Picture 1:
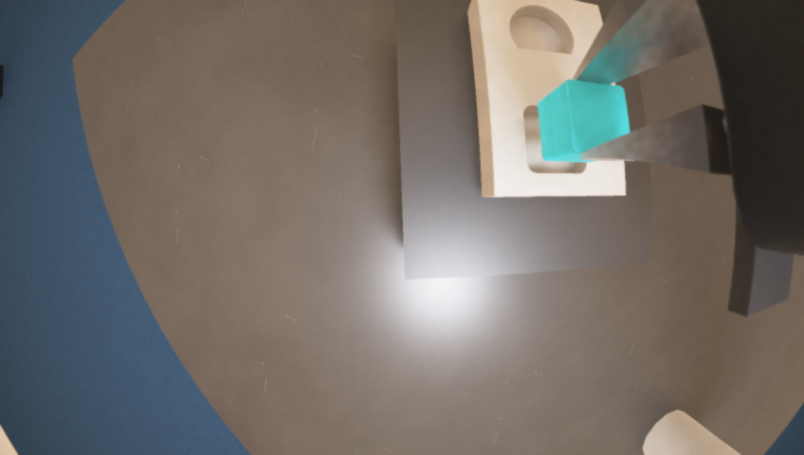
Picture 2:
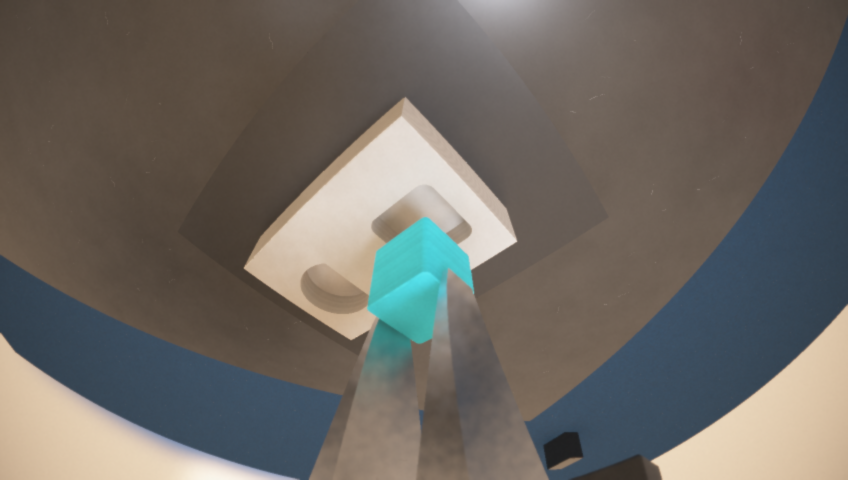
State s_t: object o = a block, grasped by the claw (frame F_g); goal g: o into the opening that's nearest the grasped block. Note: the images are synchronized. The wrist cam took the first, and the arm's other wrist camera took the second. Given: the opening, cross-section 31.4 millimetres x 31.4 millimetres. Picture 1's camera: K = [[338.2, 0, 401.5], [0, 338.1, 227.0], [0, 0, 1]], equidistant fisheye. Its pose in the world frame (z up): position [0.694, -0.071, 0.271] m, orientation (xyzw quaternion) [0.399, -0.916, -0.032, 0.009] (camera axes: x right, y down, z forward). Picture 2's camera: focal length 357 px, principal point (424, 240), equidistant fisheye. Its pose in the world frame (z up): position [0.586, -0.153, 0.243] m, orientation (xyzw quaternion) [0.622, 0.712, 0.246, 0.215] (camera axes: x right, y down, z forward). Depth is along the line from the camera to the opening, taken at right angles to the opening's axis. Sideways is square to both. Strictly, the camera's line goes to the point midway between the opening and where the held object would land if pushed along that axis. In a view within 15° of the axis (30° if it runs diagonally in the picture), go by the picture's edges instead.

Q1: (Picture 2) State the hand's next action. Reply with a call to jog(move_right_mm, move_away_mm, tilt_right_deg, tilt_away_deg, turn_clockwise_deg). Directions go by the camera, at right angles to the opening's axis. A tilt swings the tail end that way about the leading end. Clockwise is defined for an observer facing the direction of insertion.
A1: jog(-0.4, -1.7, 0, 0, 0)
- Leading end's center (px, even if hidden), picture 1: (566, 131)
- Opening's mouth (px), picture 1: (556, 139)
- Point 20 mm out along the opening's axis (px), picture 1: (576, 130)
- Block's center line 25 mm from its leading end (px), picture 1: (597, 118)
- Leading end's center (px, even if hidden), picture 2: (422, 254)
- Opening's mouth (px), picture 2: (421, 229)
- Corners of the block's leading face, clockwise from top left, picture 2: (375, 252), (425, 215), (469, 257), (419, 287)
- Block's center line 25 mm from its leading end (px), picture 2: (422, 306)
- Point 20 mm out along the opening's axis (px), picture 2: (421, 262)
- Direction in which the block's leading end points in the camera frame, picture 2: [0.00, -0.62, 0.79]
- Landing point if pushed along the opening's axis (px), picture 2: (422, 232)
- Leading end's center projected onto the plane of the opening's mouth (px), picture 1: (553, 137)
